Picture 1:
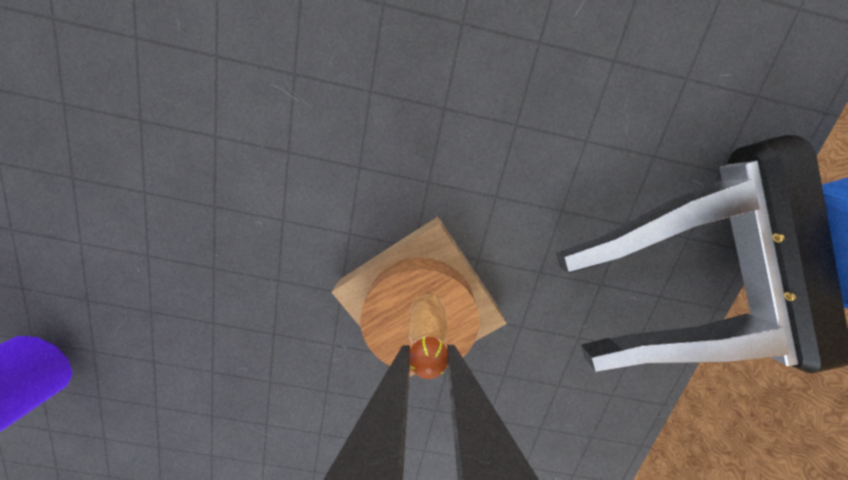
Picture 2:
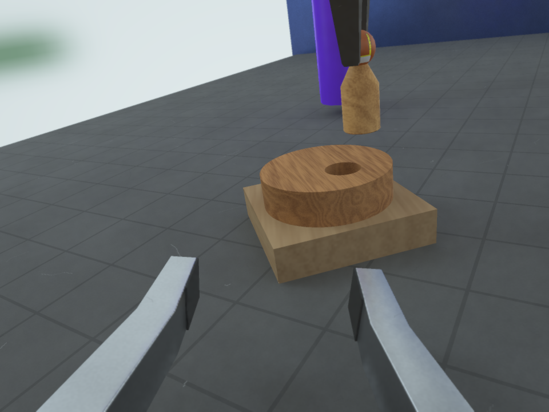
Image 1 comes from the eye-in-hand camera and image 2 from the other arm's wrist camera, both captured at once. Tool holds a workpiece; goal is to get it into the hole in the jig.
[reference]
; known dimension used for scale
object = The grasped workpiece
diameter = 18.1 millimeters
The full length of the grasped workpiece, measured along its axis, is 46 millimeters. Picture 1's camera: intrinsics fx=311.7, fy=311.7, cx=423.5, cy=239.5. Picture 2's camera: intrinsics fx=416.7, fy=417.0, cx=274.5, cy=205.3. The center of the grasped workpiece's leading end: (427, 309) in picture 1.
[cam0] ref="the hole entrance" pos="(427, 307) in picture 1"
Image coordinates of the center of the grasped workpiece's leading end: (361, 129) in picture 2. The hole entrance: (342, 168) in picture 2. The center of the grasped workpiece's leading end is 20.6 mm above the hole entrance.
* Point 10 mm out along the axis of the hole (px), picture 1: (428, 316)
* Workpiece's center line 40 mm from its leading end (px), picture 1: (428, 359)
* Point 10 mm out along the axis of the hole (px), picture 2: (341, 150)
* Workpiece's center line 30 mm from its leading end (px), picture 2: (358, 67)
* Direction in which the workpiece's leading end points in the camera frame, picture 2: [0.14, 0.90, 0.42]
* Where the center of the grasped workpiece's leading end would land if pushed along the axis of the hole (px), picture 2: (363, 168)
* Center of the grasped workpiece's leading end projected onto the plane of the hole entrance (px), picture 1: (427, 291)
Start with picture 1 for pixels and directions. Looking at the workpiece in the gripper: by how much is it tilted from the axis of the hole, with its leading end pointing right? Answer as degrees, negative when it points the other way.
0
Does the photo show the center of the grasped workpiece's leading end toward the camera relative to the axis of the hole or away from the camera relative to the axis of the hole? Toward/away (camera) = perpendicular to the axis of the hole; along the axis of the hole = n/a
Toward
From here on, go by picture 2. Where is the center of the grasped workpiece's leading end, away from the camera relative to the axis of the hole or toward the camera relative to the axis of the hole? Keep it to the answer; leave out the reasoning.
Toward
